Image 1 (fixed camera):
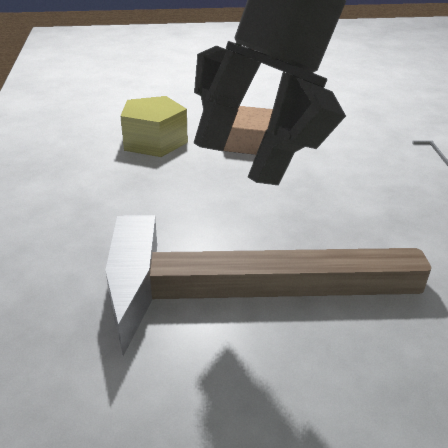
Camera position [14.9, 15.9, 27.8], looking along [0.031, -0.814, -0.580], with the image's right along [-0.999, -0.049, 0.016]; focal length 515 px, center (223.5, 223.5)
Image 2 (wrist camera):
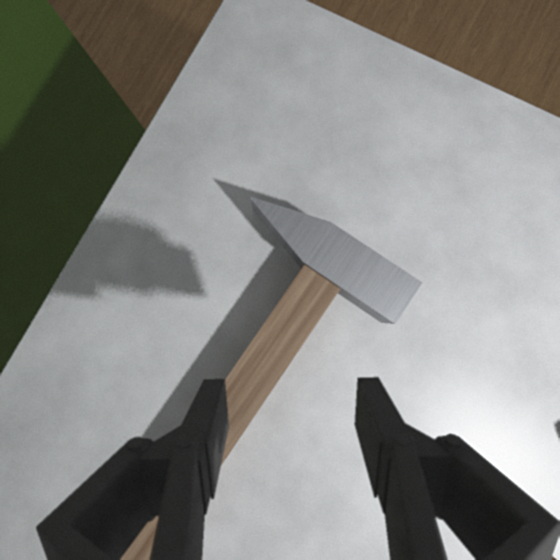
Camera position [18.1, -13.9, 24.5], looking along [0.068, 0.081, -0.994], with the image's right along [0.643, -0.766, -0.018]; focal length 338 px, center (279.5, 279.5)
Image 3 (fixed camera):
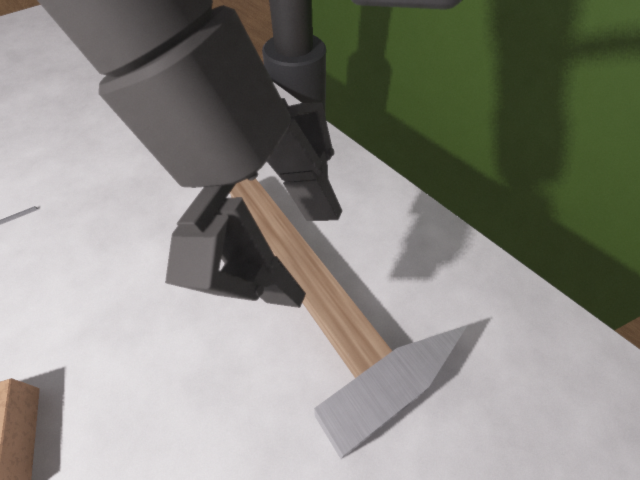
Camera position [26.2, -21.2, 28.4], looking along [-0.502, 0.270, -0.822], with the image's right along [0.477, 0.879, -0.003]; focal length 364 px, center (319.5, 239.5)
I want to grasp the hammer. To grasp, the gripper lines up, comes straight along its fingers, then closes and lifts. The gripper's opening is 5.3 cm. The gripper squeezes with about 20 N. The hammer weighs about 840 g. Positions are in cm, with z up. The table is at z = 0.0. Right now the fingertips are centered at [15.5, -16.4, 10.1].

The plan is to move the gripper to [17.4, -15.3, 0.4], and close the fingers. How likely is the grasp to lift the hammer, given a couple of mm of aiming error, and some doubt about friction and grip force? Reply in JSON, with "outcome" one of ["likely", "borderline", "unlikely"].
{"outcome": "unlikely"}

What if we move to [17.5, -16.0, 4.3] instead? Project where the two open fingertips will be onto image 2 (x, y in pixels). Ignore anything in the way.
[261, 346] and [351, 344]

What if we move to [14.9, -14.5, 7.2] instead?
[202, 371] and [307, 370]

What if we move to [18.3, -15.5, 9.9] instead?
[255, 334] and [379, 333]

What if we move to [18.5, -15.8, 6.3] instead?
[267, 332] and [366, 331]

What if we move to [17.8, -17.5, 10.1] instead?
[283, 377] and [410, 375]

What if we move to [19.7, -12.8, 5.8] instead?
[241, 281] and [336, 279]

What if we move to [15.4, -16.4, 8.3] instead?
[232, 394] and [346, 392]

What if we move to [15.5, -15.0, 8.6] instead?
[210, 375] and [325, 373]
